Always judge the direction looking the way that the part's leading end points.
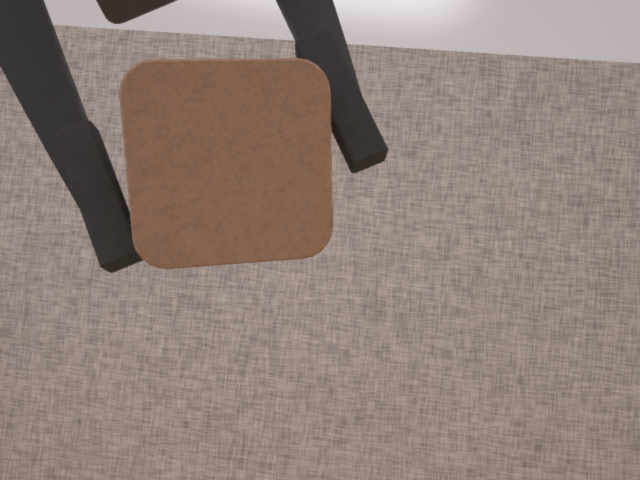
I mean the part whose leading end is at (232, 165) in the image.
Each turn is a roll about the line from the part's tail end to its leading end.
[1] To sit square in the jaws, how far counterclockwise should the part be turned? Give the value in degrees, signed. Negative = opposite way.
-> -19.4
